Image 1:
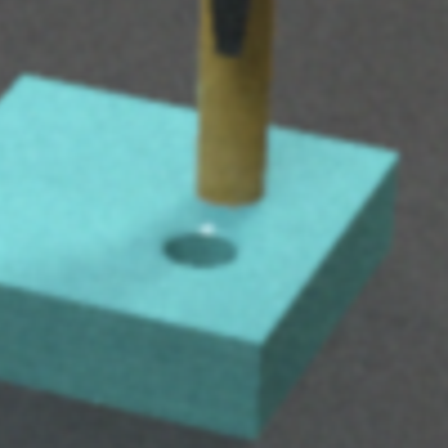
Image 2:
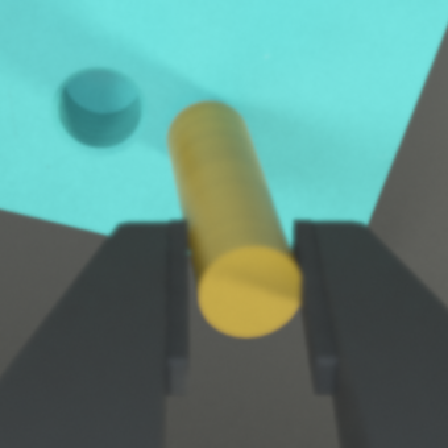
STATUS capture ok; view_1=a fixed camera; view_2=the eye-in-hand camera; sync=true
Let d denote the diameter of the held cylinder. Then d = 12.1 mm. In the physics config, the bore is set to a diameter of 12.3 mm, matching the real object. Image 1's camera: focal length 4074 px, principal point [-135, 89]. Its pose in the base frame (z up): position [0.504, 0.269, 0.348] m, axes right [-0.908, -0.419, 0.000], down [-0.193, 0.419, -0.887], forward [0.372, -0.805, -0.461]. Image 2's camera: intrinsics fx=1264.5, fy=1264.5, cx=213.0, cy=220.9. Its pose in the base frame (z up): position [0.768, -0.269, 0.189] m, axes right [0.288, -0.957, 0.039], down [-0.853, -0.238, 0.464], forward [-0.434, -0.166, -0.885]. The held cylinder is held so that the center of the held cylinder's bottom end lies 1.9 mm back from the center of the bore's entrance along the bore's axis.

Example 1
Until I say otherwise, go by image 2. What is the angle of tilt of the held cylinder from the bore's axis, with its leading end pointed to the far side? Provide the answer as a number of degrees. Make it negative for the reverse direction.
0

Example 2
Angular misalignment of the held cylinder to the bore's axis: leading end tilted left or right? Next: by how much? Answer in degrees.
4° left

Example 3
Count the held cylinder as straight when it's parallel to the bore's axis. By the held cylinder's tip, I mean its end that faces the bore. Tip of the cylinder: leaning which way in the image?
Left

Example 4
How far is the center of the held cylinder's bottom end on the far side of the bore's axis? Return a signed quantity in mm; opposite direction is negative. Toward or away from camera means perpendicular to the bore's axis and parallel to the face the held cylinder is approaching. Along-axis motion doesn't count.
3.2
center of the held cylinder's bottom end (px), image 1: [230, 192]
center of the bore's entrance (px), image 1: [201, 246]
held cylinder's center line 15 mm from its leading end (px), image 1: [233, 109]
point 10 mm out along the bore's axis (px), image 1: [203, 193]
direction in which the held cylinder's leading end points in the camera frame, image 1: [-0.01, 0.92, 0.39]
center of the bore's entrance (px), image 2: [99, 112]
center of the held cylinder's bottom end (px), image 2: [207, 139]
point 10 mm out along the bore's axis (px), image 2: [96, 140]
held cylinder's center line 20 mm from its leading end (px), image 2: [224, 199]
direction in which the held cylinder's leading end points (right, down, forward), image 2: [-0.12, -0.46, 0.88]
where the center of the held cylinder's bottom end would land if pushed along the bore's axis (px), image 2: [207, 133]
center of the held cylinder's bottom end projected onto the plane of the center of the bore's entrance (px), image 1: [229, 202]

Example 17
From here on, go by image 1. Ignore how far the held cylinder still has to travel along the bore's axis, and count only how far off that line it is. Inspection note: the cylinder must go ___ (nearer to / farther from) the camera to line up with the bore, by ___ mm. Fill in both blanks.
Nearer to, 15.5 mm

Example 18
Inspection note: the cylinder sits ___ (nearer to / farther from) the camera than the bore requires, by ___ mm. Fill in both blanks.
Farther from, 15.5 mm
